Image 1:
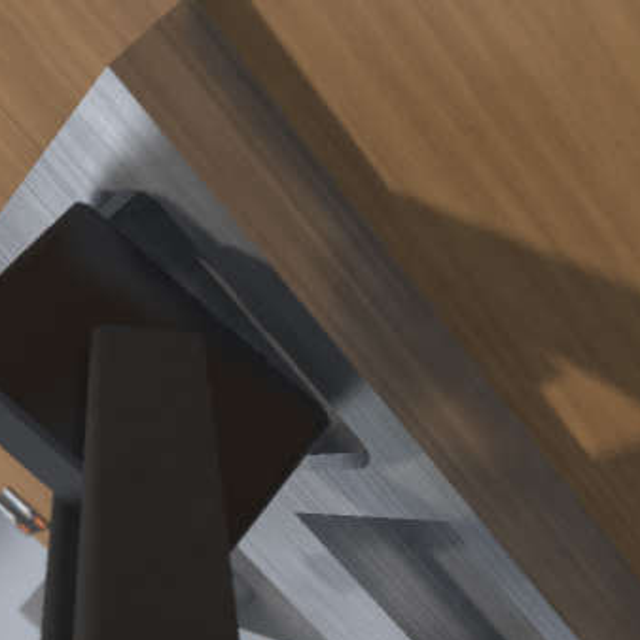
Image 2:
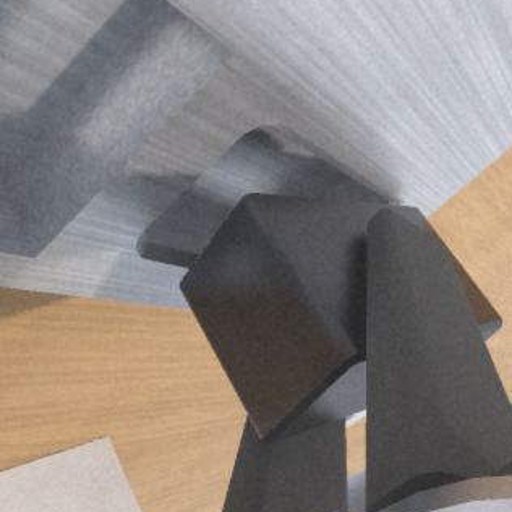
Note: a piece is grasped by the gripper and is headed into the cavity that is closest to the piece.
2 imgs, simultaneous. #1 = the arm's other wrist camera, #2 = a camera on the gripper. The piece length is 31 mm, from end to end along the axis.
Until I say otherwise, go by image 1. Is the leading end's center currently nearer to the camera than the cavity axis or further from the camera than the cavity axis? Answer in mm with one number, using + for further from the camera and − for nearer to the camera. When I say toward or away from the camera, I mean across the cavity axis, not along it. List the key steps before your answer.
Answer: Image 1: leading end at (186, 335), cavity at (214, 349)
Image 2: leading end at (310, 240), cavity at (291, 226)
Let g be the gap along the axis, d the offset away from image 1's camera, and s the offset to the right in image 1
s ≈ -4.9 mm
In image 1 it looks 1.1 mm out along the axis: 0.88 g + 0.47 d + 0.01 s = 1.1
In image 2 it looks 1.5 mm across the axis (right is positive): 0.84 d - 0.55 s = 1.5
Solving: g = 2.1 mm, d = -1.4 mm
So: -1.4

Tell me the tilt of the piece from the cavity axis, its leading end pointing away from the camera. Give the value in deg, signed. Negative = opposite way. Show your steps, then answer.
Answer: If it were straight, the piece would be seen about 63° from end-on
It's seen about 63° from end-on
Its back end leans 63 - 63 = 0°
So: 0

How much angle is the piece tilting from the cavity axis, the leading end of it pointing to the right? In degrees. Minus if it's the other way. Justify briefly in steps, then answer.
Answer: Leading end at (186, 335)
30 mm back along its center line: (65, 470)
If it were straight, that would be at (65, 470)
The difference has a component of 0.0 px to the right
At about 6.71 px/mm, that's 0.0 / 6.71 = 0.0 mm
Its back end leans asin(0.0 / 30) = 0° that way
So: 0

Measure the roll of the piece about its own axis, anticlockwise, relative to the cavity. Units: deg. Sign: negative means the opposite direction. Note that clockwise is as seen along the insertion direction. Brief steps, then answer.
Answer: Across its leading end, its midline runs from (73, 237) to (299, 433)
Matched to the cavity, that would run from (83, 219) to (279, 439)
So it's rolled about 16° anticlockwise
So: 16
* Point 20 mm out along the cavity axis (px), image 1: (138, 436)
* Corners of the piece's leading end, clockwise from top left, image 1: (83, 200), (331, 415), (273, 449), (65, 268)
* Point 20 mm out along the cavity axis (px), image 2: (347, 312)
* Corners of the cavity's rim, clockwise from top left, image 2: (138, 247), (263, 126), (398, 211), (308, 287)
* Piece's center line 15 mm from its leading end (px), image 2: (351, 302)
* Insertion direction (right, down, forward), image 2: [-0.52, -0.77, 0.36]
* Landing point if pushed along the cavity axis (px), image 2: (304, 232)
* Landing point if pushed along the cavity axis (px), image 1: (194, 326)
